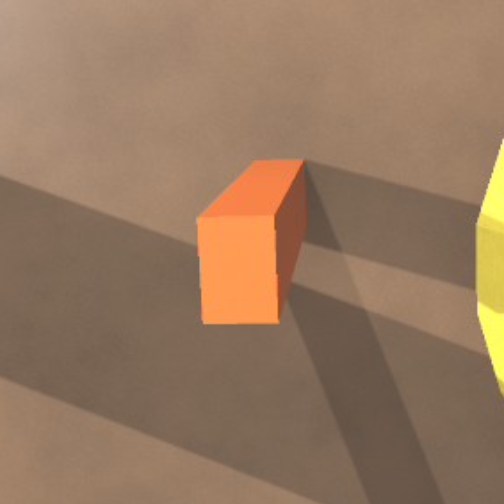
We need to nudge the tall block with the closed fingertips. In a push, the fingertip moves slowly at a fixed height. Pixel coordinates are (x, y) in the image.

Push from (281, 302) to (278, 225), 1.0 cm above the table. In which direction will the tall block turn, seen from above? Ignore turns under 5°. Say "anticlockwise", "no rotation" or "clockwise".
no rotation
